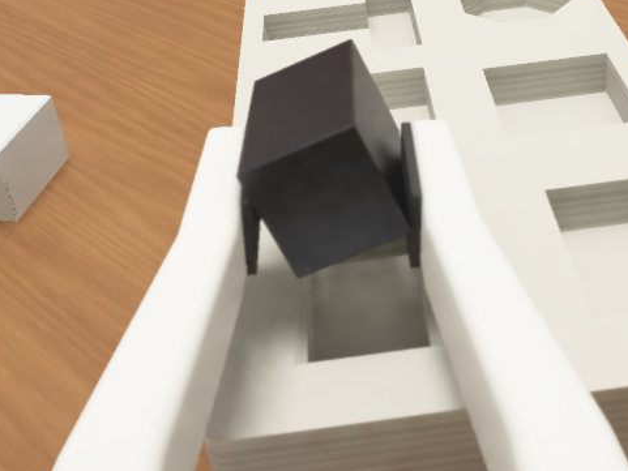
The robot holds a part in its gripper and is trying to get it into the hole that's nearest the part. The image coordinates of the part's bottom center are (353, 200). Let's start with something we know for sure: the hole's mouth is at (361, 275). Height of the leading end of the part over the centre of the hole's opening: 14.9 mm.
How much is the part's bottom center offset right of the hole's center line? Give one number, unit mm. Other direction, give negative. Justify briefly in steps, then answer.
Bottom at (353, 200), hole at (361, 275)
Gap along the axis ≈ 14.9 mm
Pushed straight in, it lands at (363, 270)
Its miss has a component of 2.9 px right
Scale that way ≈ 5.93 px/mm
Offset = 2.9 / 5.93 = 0.5 mm
Answer: 0.5

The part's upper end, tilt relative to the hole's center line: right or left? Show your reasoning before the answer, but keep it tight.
Bottom at (353, 200)
20 mm back along its center line: (298, 100)
If it were straight, that would be at (339, 95)
The difference has a component of 41.3 px left
At about 6.54 px/mm, that's 41.3 / 6.54 = 6.3 mm
Its upper end leans asin(6.3 / 20) = 18° that way, so its bottom points right
Answer: left

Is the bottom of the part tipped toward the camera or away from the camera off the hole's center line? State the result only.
toward

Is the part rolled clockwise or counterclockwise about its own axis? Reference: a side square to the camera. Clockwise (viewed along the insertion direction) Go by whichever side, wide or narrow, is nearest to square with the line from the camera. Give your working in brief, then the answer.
Across its bottom, its midline runs from (302, 221) to (406, 178)
Square to the camera, that would run from (303, 229) to (403, 171)
So it's rolled about 14° clockwise
Answer: clockwise

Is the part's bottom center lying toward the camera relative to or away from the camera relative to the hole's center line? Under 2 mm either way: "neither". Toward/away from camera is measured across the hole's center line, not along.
neither

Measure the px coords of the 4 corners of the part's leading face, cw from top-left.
(305, 172), (400, 132), (413, 233), (298, 280)

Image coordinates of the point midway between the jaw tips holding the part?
(330, 159)

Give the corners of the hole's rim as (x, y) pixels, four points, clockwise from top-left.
(304, 223), (408, 209), (430, 337), (305, 353)

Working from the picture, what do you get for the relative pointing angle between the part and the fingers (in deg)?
96°

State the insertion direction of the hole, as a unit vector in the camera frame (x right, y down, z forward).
[0.10, 0.88, 0.47]
